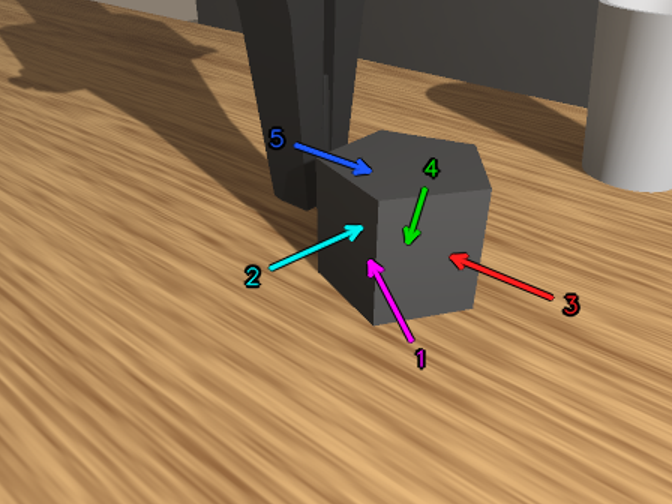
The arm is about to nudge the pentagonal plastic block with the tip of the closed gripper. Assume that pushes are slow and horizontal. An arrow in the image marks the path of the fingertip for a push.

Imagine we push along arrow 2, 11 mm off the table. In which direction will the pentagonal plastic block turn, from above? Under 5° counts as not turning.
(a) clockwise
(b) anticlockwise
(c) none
a
